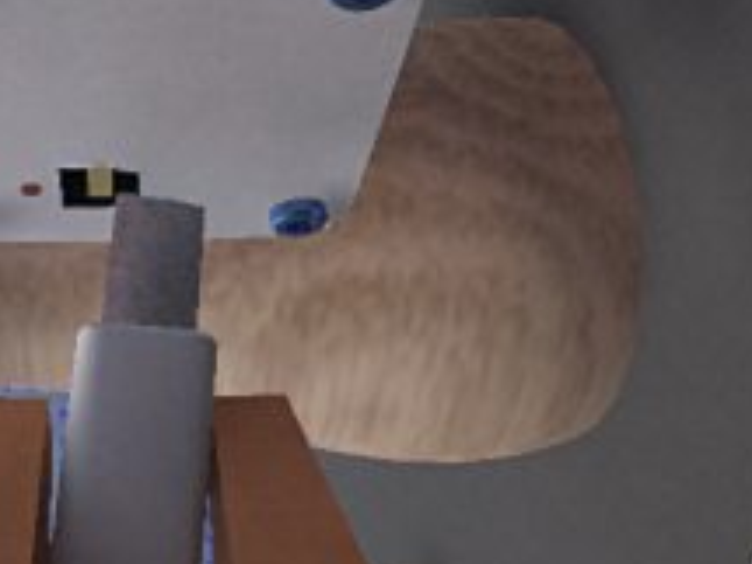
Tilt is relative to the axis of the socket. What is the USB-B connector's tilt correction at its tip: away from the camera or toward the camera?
The tip needs 5° away from the camera.
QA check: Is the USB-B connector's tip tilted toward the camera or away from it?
The tip is tilted 5° toward the camera.
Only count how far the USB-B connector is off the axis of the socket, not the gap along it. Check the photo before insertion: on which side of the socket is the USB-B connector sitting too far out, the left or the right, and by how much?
The right, 5 mm
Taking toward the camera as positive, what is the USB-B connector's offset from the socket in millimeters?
8 mm
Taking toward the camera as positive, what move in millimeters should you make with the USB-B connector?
-8 mm
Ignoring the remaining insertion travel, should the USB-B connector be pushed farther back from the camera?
Yes.
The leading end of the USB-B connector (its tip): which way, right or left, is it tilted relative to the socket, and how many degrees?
Right, 7°
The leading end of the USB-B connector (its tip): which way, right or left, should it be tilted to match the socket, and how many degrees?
Left, 7°
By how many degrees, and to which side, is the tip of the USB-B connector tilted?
7° to the right
